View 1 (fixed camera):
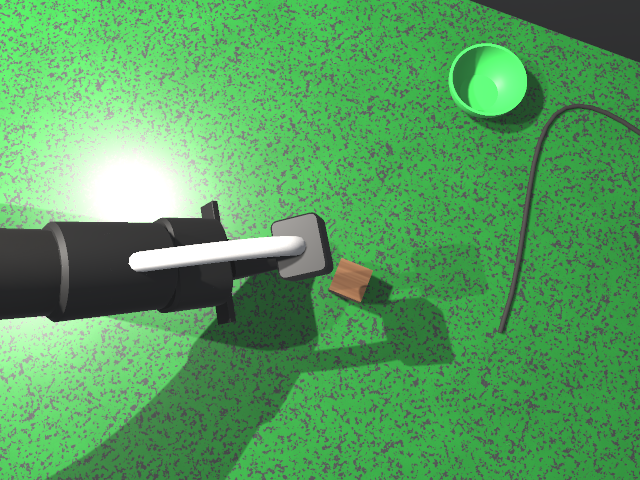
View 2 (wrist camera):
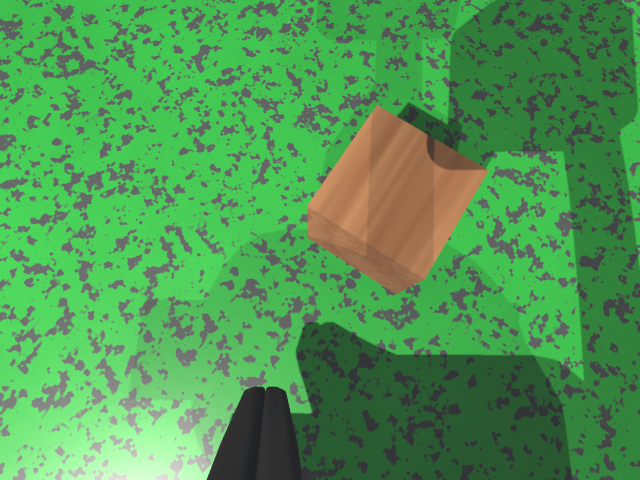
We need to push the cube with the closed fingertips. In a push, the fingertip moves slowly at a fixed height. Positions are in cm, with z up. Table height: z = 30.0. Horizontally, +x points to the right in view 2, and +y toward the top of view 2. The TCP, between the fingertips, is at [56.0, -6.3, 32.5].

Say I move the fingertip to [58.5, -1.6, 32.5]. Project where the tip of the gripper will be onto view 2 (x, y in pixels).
[367, 207]

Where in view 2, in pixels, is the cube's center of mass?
[387, 208]

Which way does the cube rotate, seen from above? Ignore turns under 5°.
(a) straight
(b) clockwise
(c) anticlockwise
b
